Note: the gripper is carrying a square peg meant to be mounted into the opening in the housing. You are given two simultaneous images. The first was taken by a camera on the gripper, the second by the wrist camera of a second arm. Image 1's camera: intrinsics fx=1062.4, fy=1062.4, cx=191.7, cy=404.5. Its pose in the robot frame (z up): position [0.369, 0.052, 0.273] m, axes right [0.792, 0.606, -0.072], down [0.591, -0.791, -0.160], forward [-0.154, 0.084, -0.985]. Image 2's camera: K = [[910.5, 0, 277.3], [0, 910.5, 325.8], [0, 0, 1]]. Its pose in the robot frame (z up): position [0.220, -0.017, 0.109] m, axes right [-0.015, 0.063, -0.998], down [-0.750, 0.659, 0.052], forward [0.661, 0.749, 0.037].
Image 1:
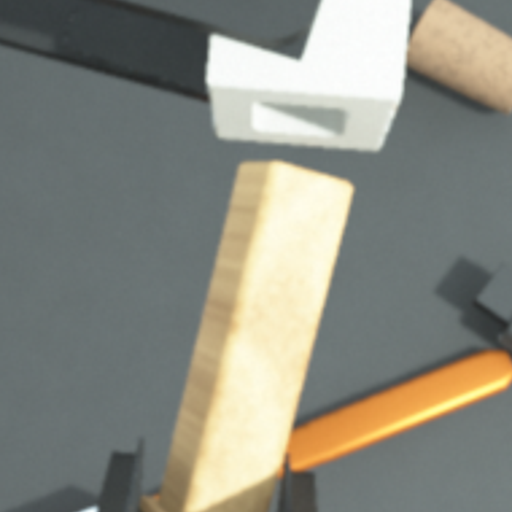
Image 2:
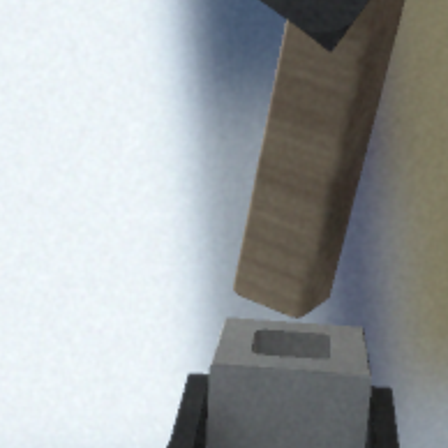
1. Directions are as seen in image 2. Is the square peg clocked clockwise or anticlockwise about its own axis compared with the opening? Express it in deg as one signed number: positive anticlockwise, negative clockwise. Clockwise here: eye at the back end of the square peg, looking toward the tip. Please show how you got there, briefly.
Across its tip, its midline runs from (249, 282) to (313, 308)
Matched to the opening, that would run from (245, 287) to (317, 302)
So it's rolled about 24° clockwise
=> -24
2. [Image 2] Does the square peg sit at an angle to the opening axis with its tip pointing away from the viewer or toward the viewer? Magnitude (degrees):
away, 9 degrees
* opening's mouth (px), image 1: (299, 120)
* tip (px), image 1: (295, 172)
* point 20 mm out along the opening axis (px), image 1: (287, 245)
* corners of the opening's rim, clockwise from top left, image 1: (252, 101), (350, 109), (343, 137), (253, 130)
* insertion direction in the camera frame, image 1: [0.10, -0.99, 0.03]
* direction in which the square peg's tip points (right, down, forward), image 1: [0.24, -0.96, -0.13]
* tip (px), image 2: (281, 295)
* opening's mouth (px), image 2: (292, 343)
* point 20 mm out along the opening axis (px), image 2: (300, 238)
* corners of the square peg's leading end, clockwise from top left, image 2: (232, 292), (266, 272), (328, 297), (297, 320)
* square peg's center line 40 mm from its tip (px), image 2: (330, 78)
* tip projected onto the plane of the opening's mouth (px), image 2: (278, 342)
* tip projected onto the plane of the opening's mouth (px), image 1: (301, 114)
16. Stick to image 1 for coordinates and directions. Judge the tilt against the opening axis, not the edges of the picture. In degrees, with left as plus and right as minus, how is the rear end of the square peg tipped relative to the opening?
+9°
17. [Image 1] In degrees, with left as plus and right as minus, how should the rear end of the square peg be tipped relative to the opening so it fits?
-9°
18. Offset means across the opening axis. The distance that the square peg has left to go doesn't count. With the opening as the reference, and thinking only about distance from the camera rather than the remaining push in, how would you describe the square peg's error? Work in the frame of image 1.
Closer to the camera than the target
